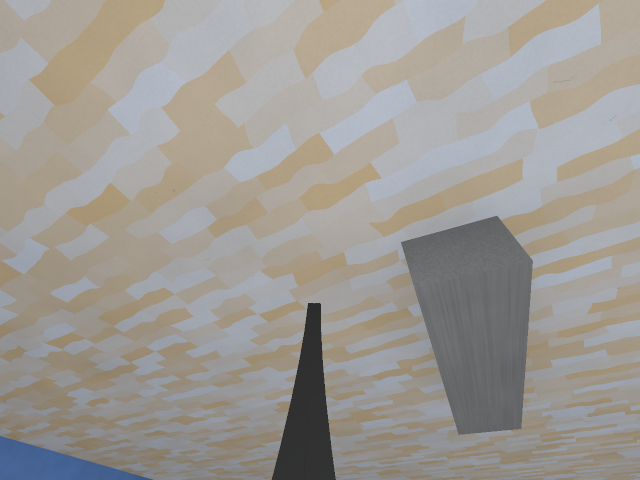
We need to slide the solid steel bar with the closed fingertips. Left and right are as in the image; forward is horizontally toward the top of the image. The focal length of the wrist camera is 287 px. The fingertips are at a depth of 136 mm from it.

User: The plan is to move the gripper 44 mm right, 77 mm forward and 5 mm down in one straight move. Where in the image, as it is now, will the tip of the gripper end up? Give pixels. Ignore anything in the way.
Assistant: (453, 150)

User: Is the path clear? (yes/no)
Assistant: yes

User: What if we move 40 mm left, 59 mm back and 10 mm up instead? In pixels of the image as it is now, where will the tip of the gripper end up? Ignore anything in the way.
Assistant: (246, 386)

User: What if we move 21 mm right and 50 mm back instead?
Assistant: (351, 365)

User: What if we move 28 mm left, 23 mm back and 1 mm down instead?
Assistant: (262, 335)
